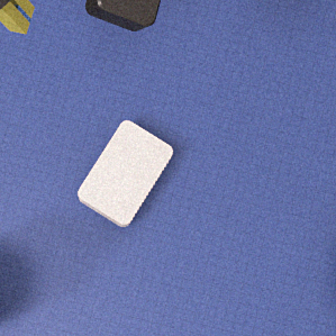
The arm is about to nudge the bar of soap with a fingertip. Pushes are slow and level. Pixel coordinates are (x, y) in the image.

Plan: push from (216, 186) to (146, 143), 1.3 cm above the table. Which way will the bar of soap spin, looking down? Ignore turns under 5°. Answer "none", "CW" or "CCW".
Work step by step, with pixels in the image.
In the image, it goes mostly left.
The center of mass is at (125, 174).
The push's line passes above the center of mass.
Pushing left, above the center of mass, turns it counterclockwise.
Answer: CCW
